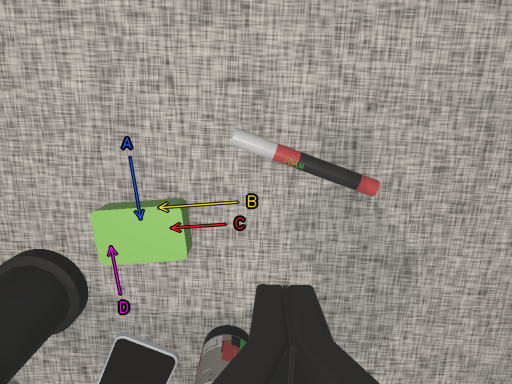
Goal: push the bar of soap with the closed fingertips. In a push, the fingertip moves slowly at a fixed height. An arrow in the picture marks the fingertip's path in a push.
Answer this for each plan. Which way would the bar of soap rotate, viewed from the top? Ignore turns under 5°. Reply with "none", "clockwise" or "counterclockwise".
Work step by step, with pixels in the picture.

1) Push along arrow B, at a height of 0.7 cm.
Center of mass: [144, 231]
Path: [237, 202] to [159, 207]
Looking along the push, its line passes 2.1 cm right of the center of mass.
Pushing on the right turns it counterclockwise.
Answer: counterclockwise
